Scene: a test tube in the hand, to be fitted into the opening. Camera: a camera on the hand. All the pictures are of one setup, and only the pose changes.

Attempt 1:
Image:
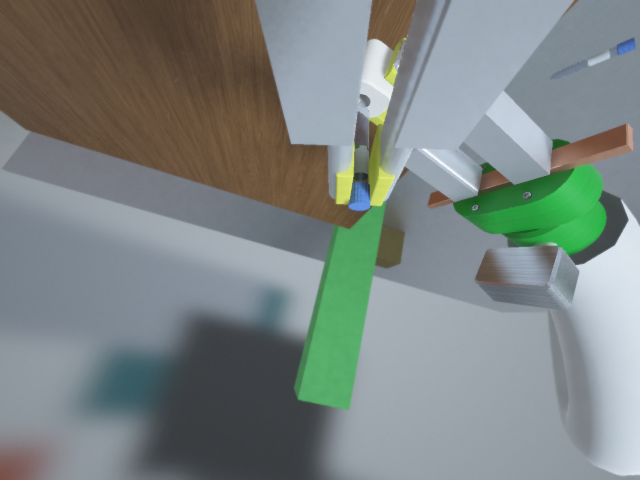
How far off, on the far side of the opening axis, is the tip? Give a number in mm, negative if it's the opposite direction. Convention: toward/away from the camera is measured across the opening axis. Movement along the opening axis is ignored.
0

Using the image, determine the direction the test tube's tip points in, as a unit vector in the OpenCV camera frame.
[0.06, -0.96, 0.27]

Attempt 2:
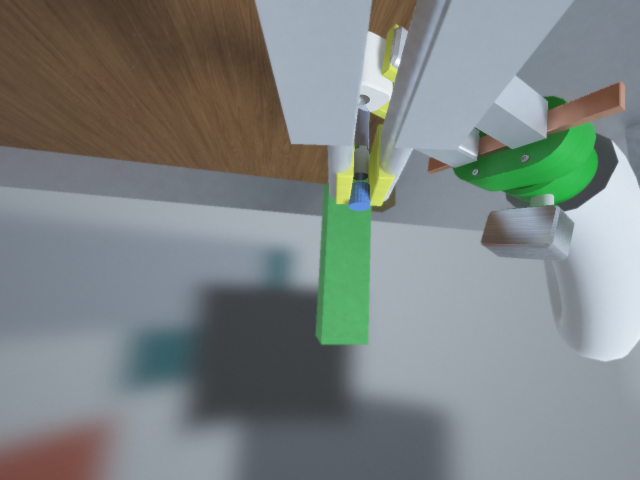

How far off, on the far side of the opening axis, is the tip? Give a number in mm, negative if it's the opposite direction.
0

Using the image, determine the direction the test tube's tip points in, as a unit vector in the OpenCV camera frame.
[0.06, -0.96, 0.27]

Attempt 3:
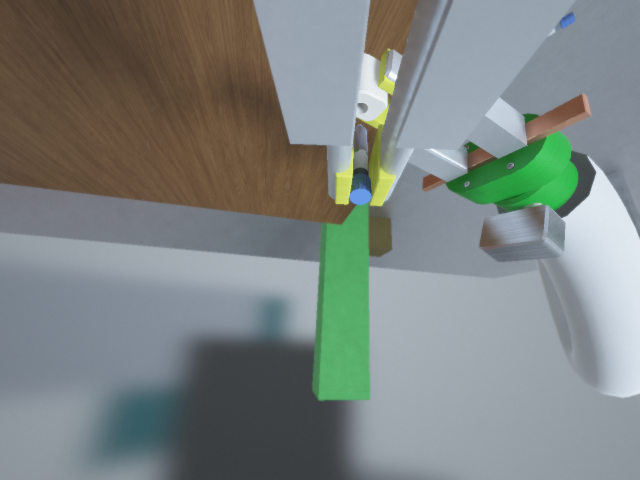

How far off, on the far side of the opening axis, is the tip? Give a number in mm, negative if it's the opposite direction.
0

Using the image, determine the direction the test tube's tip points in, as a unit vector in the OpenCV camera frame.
[0.07, -0.79, 0.61]

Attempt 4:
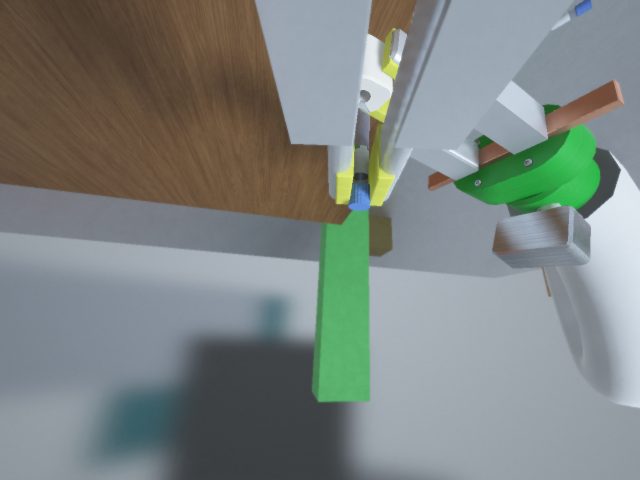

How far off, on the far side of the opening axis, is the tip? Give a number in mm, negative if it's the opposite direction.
0

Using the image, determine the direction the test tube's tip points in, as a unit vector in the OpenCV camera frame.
[0.06, -0.96, 0.27]

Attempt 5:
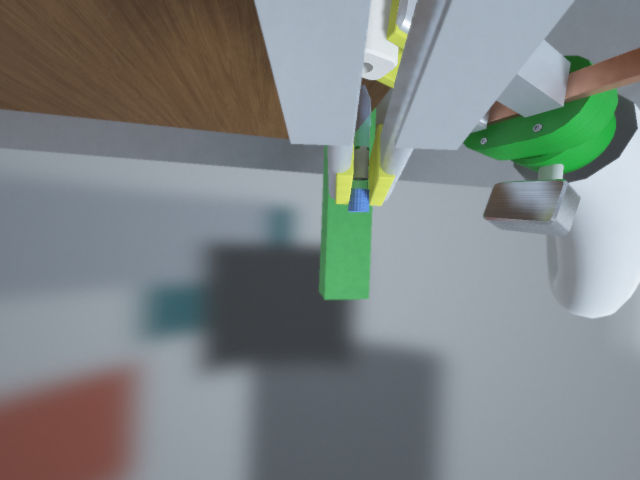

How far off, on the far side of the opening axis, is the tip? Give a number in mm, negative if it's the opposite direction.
-2

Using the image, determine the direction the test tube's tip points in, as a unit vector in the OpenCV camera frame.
[0.03, -1.00, -0.04]

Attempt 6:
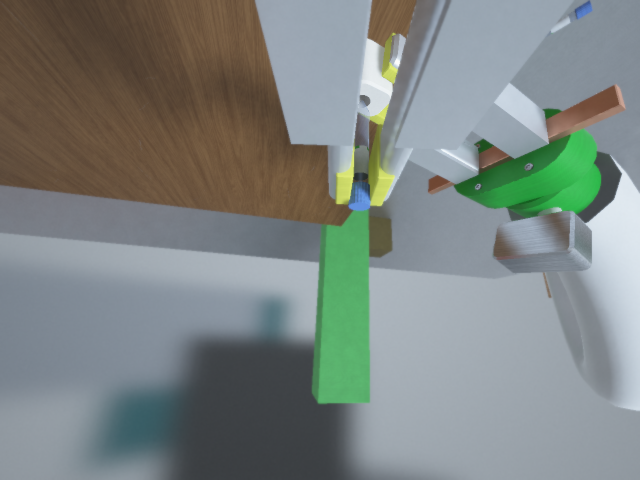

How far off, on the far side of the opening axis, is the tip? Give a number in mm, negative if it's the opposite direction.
0

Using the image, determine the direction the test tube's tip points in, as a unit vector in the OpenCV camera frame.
[0.06, -0.96, 0.27]

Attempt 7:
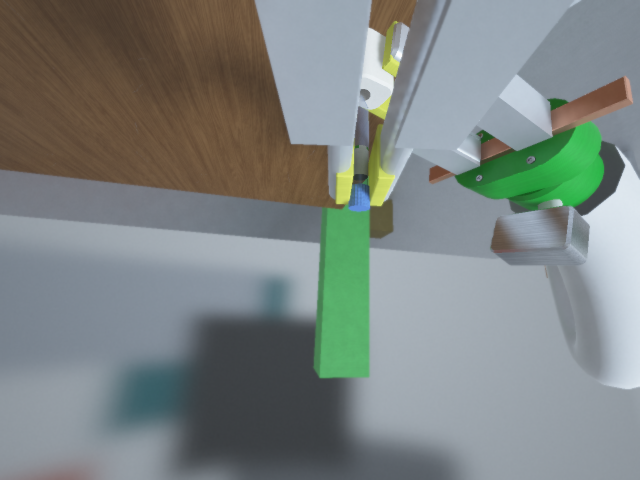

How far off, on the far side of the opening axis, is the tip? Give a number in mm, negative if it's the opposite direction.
0

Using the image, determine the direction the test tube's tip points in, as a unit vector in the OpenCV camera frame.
[0.04, -0.98, 0.19]

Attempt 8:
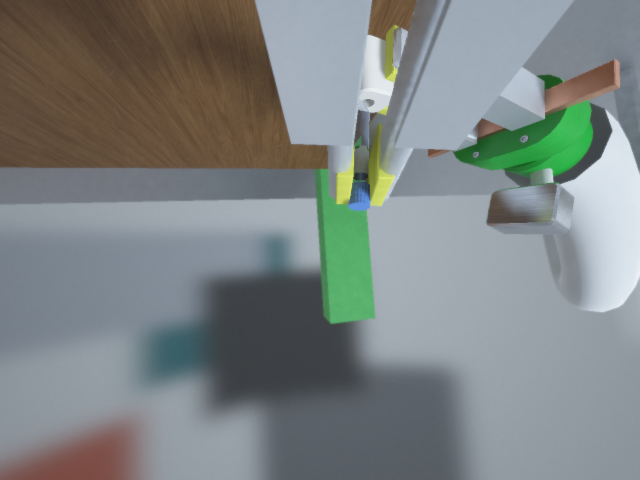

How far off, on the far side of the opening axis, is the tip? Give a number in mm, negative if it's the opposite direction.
-3

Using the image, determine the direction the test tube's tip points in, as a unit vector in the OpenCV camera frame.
[0.06, -0.96, 0.27]
